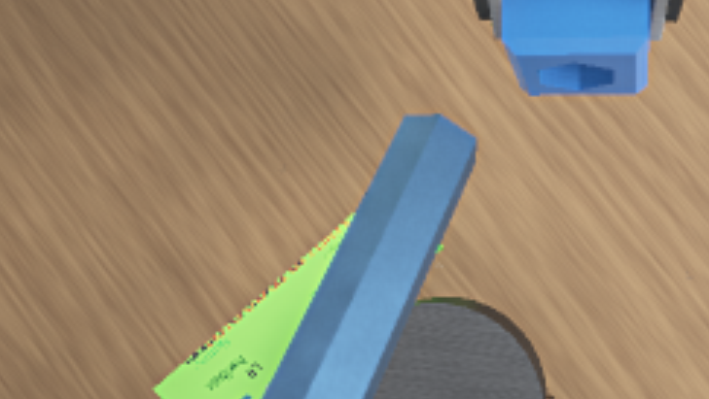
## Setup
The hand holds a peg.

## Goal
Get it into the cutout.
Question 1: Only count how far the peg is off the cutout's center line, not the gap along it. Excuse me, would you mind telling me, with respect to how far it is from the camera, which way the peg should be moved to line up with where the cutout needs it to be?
Farther from the camera

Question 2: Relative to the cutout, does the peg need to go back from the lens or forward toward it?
Back from the lens, 3 mm.

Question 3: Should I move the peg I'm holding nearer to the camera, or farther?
I should move it farther.

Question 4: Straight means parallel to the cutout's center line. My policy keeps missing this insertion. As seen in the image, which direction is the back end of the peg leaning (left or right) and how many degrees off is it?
Left, 17.7 degrees

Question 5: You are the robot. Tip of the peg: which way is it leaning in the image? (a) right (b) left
a

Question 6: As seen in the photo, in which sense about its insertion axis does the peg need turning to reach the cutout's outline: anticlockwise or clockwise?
anticlockwise

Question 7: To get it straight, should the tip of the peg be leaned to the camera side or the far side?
Lean it 20.9° to the camera side.

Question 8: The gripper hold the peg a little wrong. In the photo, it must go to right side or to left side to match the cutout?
Right side

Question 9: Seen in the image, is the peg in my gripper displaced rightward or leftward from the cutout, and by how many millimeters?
Leftward, 23 mm

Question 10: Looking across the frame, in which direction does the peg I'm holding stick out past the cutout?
To the left.
